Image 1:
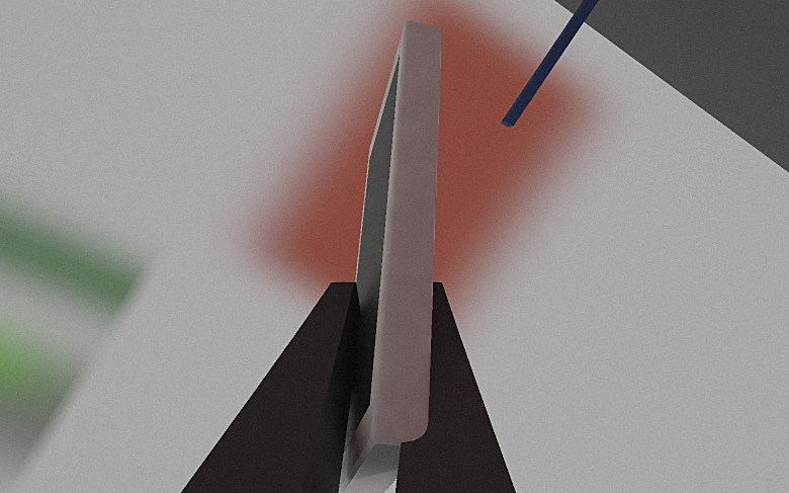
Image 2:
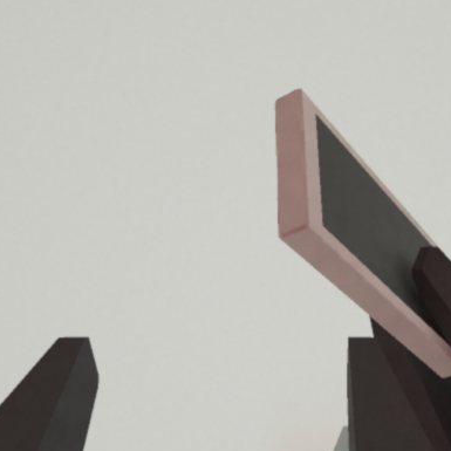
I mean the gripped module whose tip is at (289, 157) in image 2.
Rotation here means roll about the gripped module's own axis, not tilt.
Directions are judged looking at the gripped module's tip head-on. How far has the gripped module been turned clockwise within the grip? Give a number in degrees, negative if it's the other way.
-18

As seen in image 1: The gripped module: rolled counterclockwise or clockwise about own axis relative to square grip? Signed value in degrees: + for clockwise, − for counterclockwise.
18

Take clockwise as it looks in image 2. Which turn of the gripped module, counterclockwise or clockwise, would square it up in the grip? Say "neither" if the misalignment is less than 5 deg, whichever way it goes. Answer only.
clockwise
